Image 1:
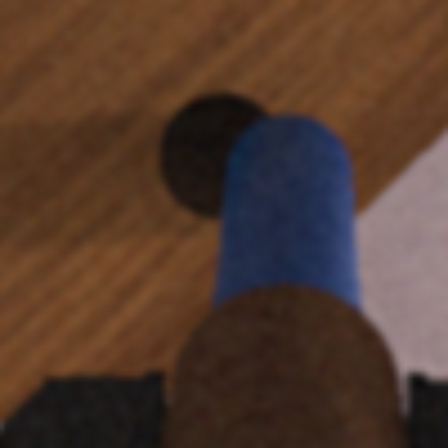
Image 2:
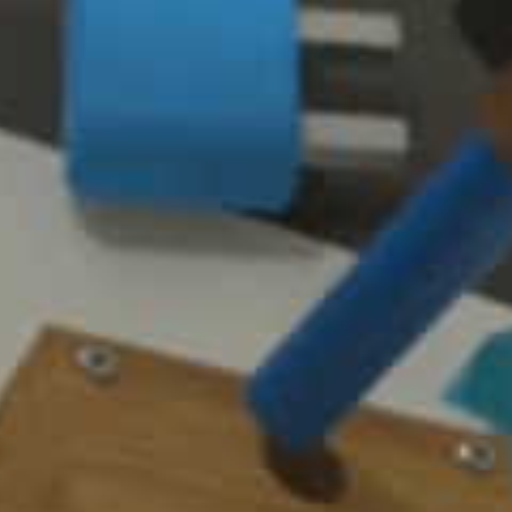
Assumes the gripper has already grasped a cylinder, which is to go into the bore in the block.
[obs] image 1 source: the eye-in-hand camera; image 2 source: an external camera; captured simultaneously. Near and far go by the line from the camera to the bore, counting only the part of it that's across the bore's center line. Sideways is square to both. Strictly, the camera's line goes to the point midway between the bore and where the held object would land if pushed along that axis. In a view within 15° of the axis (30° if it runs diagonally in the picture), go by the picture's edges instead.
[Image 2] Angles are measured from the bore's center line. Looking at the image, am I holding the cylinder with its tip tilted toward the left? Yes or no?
Yes
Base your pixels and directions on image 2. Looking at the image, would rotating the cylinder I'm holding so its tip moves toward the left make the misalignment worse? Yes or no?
Yes
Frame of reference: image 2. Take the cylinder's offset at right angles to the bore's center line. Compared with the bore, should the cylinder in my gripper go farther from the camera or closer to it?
It should go closer to the camera.
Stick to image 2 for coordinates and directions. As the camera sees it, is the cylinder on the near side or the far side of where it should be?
the far side
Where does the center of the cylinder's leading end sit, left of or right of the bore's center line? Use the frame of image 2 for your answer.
left
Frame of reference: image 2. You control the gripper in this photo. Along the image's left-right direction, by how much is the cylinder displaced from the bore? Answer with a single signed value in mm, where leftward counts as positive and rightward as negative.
+6 mm
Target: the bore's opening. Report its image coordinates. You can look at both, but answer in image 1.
(221, 155)
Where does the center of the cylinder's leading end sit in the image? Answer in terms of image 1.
(289, 173)
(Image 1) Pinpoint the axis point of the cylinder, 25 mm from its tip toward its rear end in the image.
(287, 274)
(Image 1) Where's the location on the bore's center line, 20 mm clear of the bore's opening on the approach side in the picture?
(234, 216)
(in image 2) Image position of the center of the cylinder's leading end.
(281, 413)
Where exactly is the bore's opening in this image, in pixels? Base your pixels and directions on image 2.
(305, 465)
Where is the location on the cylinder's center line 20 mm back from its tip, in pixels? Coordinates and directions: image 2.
(382, 305)
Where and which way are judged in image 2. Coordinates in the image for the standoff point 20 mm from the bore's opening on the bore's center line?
(390, 353)
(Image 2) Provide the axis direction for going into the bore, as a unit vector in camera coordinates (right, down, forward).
[-0.44, 0.53, 0.72]
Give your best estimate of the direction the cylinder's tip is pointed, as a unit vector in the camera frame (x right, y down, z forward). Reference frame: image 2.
[-0.54, 0.50, 0.68]
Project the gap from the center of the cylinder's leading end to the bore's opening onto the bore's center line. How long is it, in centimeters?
0.3 cm
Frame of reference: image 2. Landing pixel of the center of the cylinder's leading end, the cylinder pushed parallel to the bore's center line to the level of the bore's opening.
(270, 427)
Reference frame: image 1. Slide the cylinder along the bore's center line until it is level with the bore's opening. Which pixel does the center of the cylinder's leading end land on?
(286, 166)
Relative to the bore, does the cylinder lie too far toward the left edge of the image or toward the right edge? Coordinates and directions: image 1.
It lies too far toward the right edge.
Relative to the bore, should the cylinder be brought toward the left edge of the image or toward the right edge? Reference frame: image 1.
It should be brought toward the left edge.
